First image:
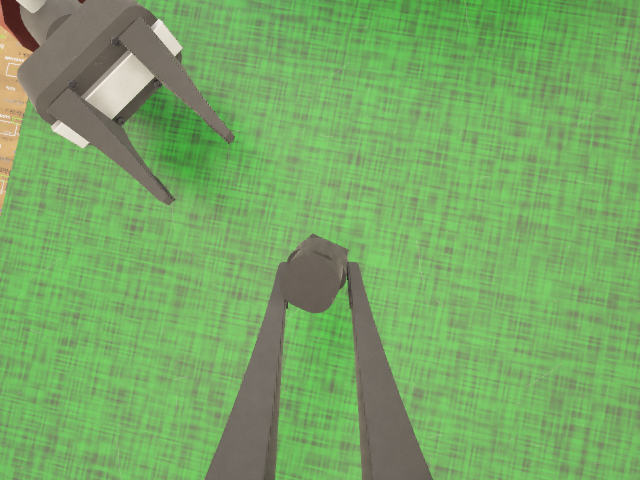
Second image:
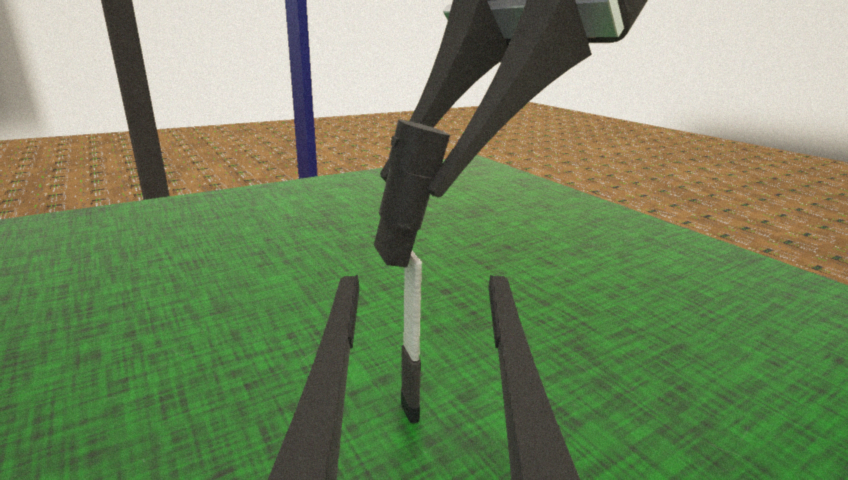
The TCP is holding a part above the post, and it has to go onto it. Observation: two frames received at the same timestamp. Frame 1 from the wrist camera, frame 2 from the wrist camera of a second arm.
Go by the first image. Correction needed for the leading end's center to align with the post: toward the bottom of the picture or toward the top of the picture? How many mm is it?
Down, 10.7 mm
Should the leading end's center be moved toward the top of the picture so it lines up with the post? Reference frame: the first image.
No
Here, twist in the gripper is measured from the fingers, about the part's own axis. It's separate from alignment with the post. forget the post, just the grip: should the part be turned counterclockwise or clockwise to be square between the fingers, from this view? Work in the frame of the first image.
counterclockwise
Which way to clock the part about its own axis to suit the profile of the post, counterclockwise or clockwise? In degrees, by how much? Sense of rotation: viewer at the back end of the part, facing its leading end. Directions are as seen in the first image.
Counterclockwise, 1°
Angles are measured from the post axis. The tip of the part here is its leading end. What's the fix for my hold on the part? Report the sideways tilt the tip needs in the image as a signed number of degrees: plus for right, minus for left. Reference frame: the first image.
-5°
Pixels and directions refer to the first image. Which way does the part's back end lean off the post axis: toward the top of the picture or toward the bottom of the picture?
Down
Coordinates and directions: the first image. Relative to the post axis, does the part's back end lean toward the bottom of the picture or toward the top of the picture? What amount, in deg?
Down, 14°
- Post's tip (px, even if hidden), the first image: x=320, y=269
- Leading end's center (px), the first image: x=326, y=249
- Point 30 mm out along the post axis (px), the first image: x=318, y=272
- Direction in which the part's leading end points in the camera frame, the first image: [0.14, -0.20, 0.97]
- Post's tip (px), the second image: x=413, y=254
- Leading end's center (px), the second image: x=389, y=256
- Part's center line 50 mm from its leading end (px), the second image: x=420, y=142
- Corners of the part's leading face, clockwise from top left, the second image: x=372, y=245, x=393, y=248, x=407, y=268, x=385, y=265
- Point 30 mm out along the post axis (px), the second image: x=414, y=189
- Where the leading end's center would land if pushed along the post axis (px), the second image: x=389, y=259
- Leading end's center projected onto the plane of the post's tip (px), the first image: x=326, y=249
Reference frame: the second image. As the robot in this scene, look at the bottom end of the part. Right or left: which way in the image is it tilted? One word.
left
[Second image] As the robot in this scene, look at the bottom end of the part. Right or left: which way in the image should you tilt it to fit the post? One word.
right
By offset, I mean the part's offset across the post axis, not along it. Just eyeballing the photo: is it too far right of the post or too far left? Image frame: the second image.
It's too far left.
